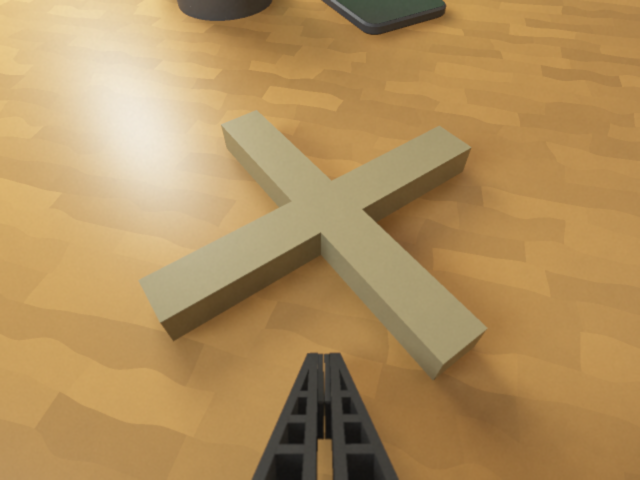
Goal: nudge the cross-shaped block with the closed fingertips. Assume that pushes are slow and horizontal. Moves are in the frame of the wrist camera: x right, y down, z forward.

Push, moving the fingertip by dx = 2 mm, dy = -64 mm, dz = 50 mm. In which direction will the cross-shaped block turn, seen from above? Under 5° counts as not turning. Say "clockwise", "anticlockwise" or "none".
none

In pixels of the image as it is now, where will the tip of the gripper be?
(326, 199)

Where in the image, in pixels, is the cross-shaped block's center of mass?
(326, 217)

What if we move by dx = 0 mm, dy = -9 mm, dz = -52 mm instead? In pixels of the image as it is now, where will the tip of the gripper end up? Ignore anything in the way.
(326, 406)
